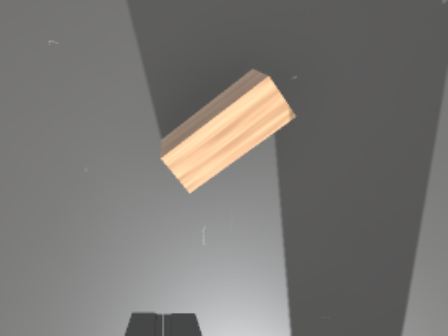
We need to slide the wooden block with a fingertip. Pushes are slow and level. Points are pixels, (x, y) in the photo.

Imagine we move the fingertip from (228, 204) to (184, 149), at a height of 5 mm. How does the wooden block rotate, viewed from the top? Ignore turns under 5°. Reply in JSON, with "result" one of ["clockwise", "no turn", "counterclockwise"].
{"result": "clockwise"}
